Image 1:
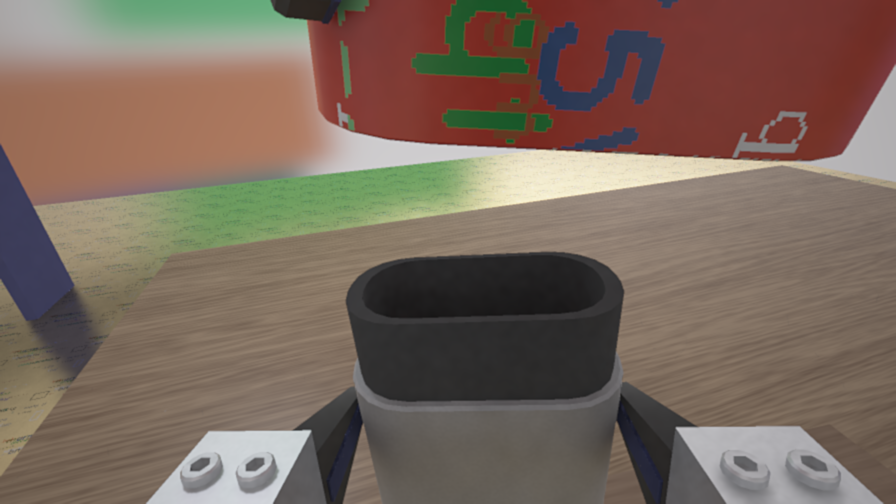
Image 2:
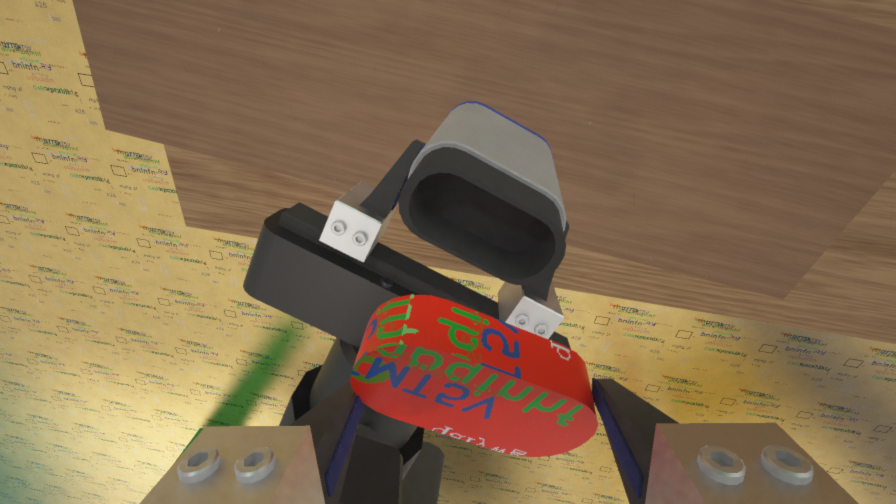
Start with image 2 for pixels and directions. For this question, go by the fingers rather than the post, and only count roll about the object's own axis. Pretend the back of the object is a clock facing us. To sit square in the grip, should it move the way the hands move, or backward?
It should move backward, 28°.
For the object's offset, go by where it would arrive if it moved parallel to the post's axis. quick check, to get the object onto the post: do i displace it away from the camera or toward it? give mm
toward the camera, 18.6 mm
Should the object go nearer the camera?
Yes
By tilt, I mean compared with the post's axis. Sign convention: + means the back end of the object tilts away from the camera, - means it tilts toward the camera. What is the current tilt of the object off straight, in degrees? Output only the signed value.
+8
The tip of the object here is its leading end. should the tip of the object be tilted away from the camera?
yes
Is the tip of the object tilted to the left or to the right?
The tip is tilted to the left.
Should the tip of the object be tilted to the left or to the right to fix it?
The tip should be tilted to the right.
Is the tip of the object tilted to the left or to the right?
The tip is tilted to the left.
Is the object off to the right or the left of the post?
It's off to the right.
